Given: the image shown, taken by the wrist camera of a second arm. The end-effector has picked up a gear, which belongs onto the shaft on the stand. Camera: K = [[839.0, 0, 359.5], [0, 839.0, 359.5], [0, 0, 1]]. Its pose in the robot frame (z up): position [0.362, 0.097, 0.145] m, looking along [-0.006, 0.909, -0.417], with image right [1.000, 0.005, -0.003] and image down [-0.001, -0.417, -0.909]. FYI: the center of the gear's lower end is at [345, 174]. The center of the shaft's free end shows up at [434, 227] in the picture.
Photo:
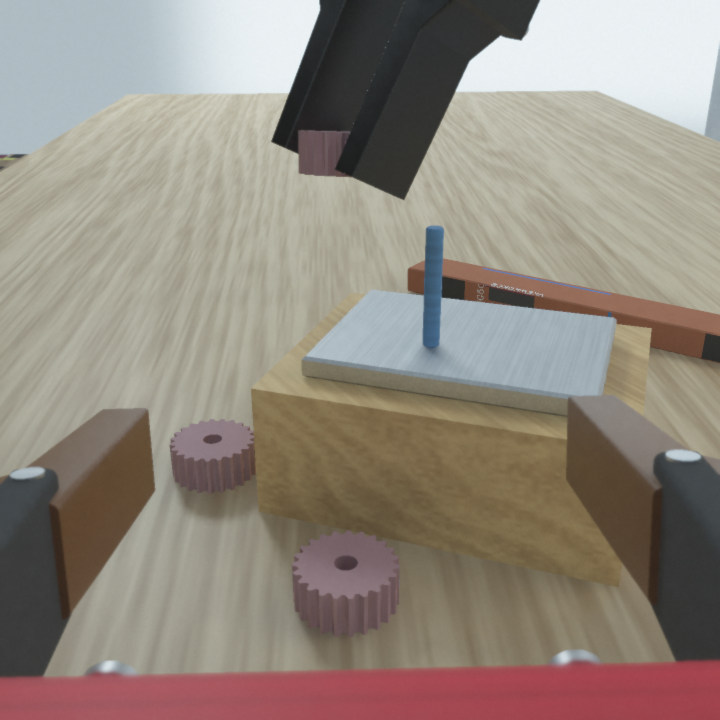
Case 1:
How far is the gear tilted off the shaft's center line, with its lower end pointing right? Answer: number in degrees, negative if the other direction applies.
-2

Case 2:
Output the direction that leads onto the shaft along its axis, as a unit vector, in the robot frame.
[0.00, 0.00, -1.00]

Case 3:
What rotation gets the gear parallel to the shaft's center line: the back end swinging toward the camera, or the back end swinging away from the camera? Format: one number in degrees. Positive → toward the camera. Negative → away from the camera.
9

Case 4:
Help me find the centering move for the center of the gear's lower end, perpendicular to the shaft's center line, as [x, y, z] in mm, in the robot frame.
[24.5, -16.3, 0.0]

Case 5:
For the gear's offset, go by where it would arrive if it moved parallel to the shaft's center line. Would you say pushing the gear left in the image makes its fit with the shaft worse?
Yes

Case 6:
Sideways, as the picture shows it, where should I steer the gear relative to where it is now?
Further right

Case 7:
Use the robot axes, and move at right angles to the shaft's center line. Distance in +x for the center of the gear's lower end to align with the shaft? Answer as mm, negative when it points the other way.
24.5

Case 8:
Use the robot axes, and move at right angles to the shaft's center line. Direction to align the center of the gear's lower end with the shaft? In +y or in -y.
-y

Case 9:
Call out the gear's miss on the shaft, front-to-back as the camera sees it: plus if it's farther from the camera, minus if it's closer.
+15.6 mm

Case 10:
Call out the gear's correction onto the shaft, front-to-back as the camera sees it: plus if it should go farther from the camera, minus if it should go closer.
-15.6 mm

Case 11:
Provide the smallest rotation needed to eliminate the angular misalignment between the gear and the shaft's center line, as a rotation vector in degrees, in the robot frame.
[9, -2, 0]

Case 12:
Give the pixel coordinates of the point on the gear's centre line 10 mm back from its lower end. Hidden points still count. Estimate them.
[346, 137]

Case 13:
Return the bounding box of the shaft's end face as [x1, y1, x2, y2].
[427, 225, 442, 229]

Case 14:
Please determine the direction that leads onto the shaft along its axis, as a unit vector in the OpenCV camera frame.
[0.00, 0.91, 0.42]

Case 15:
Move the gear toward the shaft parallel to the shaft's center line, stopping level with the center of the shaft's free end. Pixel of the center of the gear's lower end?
[345, 212]

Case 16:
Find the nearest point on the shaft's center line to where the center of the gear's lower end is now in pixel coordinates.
[436, 187]

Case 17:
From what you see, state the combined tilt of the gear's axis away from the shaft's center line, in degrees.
9°
